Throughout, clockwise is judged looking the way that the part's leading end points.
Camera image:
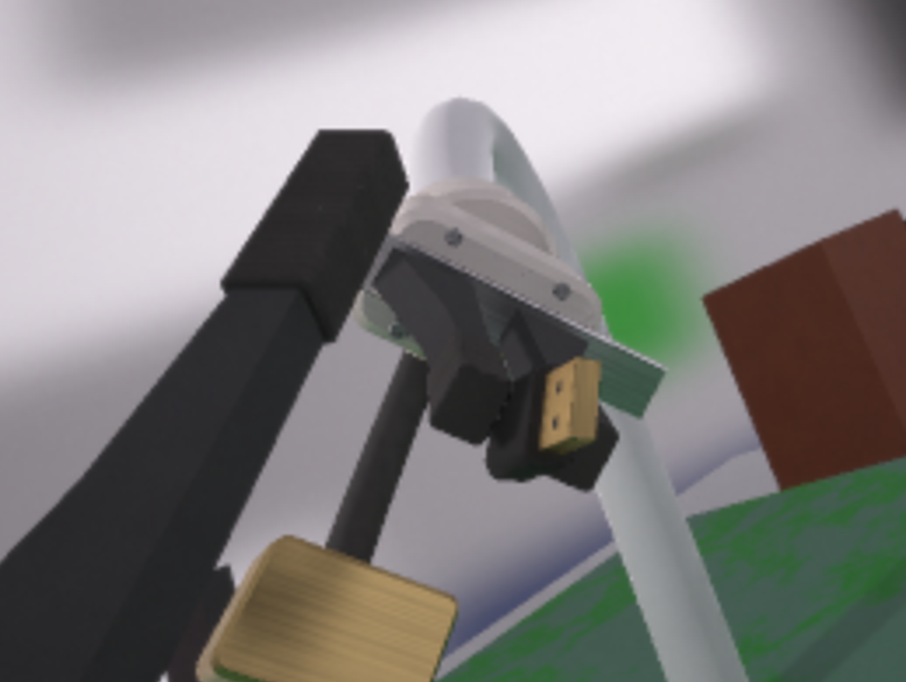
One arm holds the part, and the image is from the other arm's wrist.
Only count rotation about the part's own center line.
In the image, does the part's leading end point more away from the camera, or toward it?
Toward
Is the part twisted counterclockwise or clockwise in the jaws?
Clockwise
